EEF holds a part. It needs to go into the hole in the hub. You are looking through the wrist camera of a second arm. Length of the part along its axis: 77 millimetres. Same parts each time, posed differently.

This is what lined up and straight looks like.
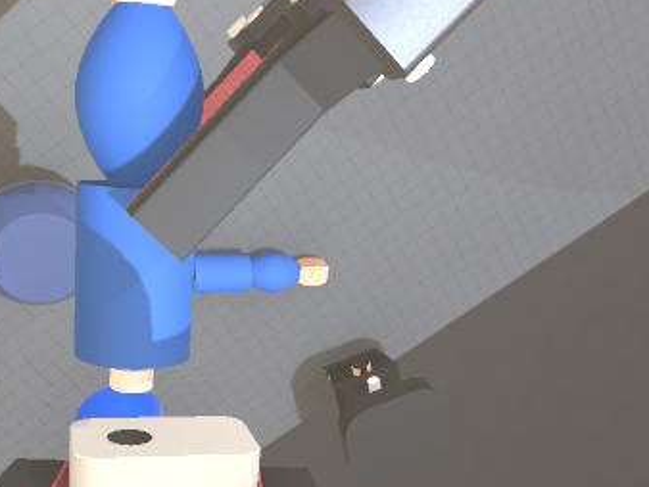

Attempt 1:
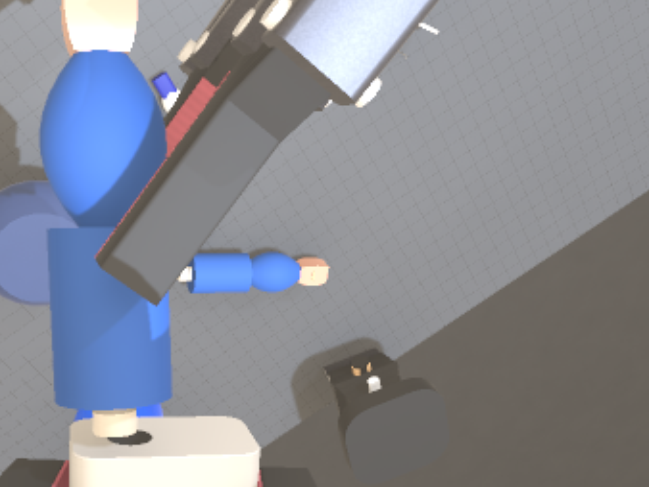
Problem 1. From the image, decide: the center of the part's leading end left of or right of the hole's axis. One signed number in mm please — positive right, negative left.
-2.4

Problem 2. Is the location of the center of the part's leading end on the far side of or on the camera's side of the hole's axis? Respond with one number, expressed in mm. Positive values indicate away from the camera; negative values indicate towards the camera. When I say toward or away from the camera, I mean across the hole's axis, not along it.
-3.6
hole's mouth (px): (129, 437)
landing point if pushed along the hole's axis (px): (115, 444)
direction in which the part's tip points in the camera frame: [0.03, 0.99, 0.10]

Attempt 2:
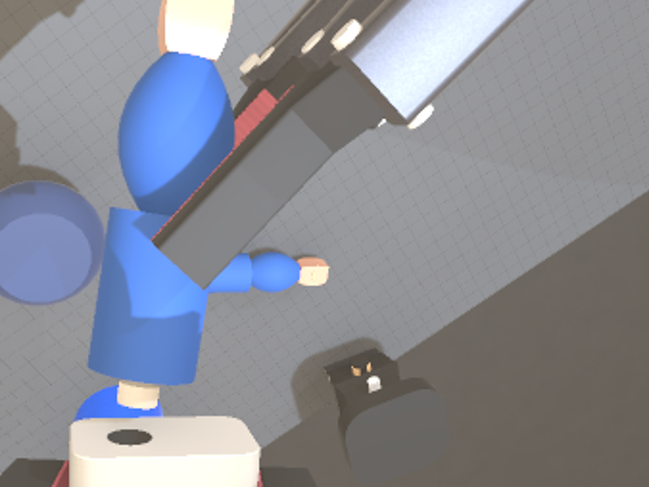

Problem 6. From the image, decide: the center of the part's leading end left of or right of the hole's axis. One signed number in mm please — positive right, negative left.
1.0

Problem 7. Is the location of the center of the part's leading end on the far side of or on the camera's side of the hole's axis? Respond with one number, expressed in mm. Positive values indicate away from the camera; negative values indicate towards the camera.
7.6
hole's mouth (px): (129, 437)
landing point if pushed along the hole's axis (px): (136, 422)
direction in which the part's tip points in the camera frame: [-0.16, 0.98, 0.10]
